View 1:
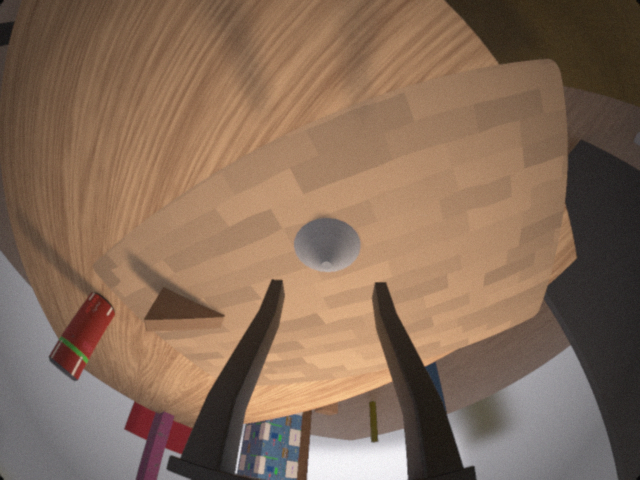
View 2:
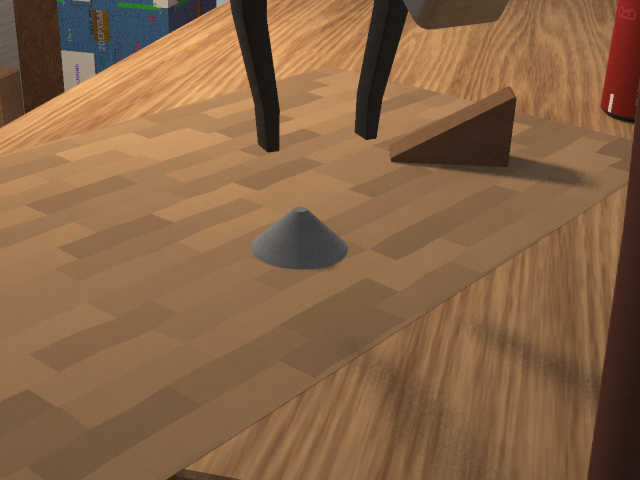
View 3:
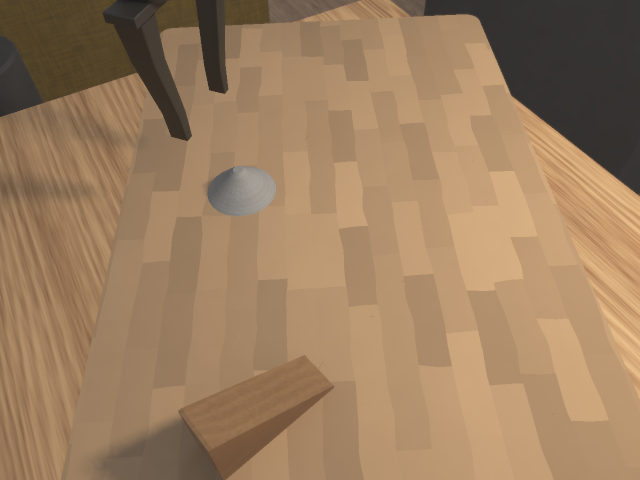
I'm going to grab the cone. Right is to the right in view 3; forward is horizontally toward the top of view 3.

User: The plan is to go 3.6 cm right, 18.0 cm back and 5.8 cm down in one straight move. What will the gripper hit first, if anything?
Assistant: The wedge
